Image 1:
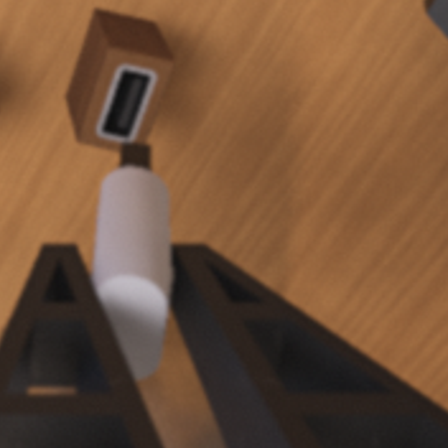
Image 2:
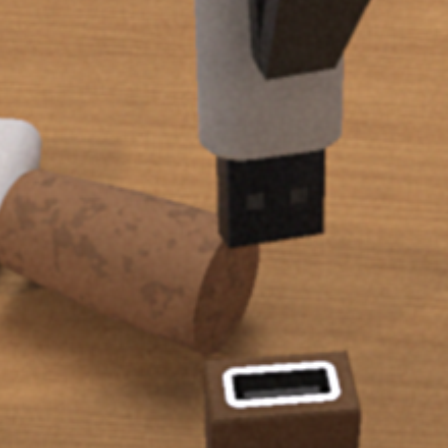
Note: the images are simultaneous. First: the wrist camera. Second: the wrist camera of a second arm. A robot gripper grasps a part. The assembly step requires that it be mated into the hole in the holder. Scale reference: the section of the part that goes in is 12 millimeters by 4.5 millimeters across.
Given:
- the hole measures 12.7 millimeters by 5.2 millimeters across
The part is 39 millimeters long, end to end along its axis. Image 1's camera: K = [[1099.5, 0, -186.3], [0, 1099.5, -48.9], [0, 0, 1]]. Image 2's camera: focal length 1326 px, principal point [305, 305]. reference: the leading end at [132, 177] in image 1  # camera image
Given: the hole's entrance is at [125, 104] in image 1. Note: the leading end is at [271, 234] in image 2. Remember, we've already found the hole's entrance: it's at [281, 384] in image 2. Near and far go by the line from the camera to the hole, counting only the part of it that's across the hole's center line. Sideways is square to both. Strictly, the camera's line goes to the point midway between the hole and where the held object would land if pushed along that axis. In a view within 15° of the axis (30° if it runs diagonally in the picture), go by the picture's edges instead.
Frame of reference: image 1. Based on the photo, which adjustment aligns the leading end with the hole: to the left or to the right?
Right

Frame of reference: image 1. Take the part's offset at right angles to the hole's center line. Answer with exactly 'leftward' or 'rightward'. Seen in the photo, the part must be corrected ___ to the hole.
rightward

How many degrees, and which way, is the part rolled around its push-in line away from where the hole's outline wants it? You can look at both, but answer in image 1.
12° counterclockwise.

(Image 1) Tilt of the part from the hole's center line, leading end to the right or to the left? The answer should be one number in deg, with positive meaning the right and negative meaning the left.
+9

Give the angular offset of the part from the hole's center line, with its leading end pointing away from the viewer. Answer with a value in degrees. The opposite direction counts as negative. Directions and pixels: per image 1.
+7

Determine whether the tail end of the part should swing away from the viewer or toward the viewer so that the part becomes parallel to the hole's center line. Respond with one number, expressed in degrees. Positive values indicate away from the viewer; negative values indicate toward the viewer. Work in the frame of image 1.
+7

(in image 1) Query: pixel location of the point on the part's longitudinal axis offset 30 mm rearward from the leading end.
[129, 288]

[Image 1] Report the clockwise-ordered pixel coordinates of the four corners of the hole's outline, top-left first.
[122, 68], [152, 75], [129, 139], [100, 132]

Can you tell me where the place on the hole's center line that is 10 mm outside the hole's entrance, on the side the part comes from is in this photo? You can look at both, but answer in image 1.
[136, 133]

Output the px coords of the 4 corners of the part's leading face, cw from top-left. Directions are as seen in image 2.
[217, 234], [312, 219], [325, 235], [228, 250]

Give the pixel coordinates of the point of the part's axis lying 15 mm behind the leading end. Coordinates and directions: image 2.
[271, 115]

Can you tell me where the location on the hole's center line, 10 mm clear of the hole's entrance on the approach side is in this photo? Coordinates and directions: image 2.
[283, 326]

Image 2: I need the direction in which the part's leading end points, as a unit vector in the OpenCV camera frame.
[-0.01, 0.87, 0.50]

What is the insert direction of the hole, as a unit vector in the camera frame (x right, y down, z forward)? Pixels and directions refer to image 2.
[-0.03, 0.76, 0.65]

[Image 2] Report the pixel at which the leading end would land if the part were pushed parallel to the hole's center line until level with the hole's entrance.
[268, 371]

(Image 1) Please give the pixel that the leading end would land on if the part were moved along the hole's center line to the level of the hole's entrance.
[109, 107]
